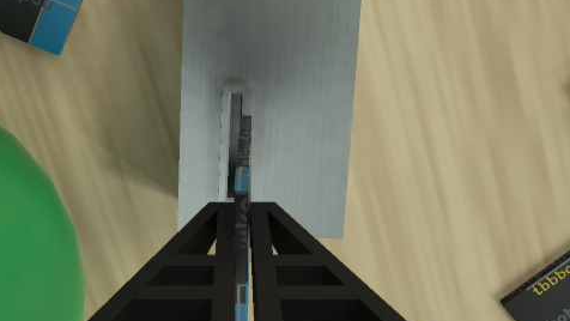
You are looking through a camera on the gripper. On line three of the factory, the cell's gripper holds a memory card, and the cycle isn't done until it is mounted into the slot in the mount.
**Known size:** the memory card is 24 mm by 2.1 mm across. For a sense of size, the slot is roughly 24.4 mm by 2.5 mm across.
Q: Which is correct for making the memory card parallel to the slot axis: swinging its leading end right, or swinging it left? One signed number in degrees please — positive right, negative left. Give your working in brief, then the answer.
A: Leading end at (245,171)
30 mm back along its center line: (241,254)
If it were straight, that would be at (249,251)
The difference has a component of 8.8 px left
At about 6.41 px/mm, that's 8.8 / 6.41 = 1.4 mm
Its tail end leans asin(1.4 / 30) = 3° that way, so its leading end points right
So: -3
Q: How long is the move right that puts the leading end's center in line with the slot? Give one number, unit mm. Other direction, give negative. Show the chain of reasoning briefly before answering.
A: Leading end at (245,171), slot at (234,147)
Gap along the axis ≈ 12.5 mm
Pushed straight in, it lands at (244,147)
Its miss has a component of 9.9 px right
Scale that way ≈ 4.51 px/mm
Offset = 9.9 / 4.51 = 2.2 mm
So: -2.2
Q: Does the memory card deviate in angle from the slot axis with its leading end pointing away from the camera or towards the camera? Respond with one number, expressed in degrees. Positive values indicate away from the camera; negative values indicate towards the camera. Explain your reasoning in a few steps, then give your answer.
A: If it were straight, the memory card would be seen about 24° from end-on
It's seen about 25° from end-on
Its tail end leans 25 - 24 = 1° away from the camera, so its leading end points towards the camera
So: -1
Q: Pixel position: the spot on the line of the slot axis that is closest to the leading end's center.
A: (234,170)
